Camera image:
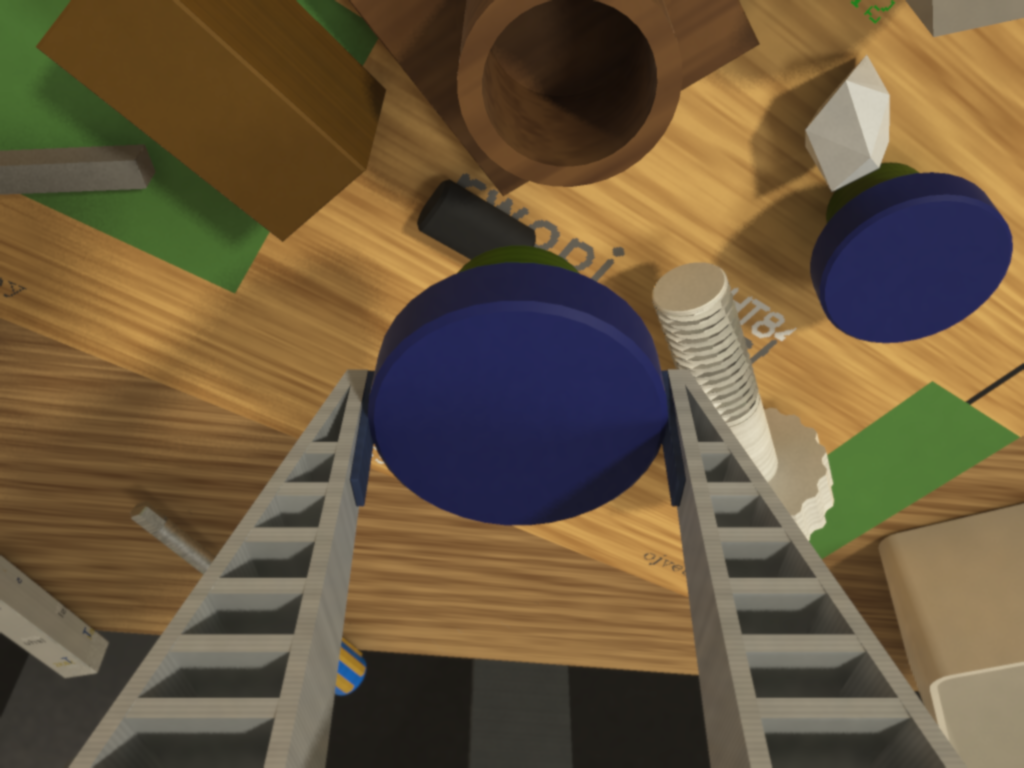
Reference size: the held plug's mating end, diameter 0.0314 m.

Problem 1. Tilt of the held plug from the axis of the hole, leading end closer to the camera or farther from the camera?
farther
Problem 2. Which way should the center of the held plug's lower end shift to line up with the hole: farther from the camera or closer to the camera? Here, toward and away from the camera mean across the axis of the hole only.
closer
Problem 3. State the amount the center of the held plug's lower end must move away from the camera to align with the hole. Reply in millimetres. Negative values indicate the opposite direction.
-25
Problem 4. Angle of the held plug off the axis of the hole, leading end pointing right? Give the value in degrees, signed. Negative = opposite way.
0
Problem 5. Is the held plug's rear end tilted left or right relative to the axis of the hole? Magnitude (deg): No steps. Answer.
0 degrees
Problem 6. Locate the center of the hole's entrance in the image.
(569, 88)
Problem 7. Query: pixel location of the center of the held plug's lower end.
(518, 309)
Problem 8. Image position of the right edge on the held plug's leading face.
(591, 306)
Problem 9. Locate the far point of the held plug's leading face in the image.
(522, 367)
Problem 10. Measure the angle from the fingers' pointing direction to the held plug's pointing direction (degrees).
7
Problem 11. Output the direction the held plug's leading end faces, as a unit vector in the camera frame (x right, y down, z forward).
[0.00, -0.63, 0.77]
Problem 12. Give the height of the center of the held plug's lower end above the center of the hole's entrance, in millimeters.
32
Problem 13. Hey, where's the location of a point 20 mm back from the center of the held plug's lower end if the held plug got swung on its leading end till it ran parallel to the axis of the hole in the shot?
(518, 389)
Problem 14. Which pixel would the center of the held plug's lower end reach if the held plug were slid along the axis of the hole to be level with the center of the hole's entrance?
(518, 209)
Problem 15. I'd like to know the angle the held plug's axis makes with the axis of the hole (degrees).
5
